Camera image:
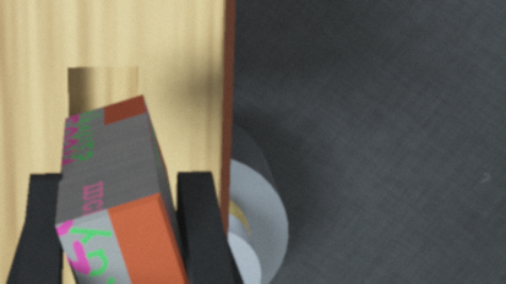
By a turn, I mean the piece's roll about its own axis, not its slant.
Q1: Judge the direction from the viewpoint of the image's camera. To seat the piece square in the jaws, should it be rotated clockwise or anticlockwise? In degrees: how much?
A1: clockwise, 17 degrees
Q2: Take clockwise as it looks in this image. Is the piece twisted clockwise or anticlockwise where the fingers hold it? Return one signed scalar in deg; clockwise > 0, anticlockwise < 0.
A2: -17
